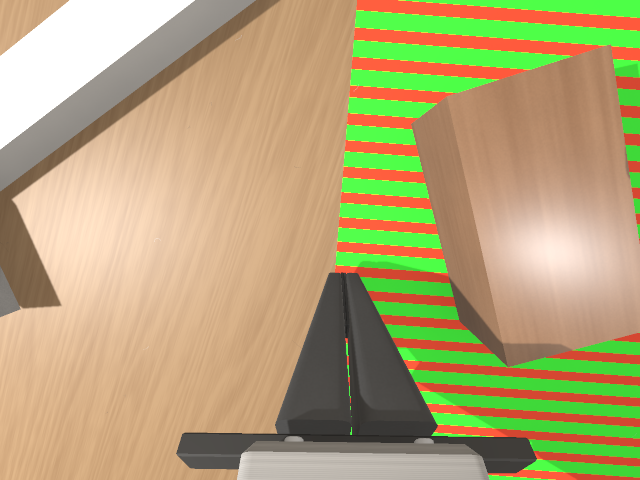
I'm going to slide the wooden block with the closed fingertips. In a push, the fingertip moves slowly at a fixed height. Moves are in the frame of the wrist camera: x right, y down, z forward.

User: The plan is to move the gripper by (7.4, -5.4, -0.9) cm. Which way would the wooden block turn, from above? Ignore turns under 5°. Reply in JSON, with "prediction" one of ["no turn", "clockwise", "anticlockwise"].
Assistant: {"prediction": "clockwise"}
